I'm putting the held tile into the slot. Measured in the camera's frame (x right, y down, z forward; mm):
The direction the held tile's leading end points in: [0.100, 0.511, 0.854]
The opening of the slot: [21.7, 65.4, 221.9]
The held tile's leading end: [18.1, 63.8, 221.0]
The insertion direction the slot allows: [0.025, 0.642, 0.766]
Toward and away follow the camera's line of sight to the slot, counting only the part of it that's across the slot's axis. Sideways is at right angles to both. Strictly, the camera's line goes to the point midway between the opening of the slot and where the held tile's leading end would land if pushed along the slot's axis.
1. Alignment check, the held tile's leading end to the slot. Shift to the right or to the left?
right
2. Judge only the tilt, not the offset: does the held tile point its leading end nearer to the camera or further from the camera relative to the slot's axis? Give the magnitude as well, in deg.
further, 9.6 degrees
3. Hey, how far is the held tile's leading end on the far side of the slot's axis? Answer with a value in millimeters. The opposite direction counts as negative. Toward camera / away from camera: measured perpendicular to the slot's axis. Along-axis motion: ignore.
0.0
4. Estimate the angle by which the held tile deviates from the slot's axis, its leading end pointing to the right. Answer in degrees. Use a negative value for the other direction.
+2.9
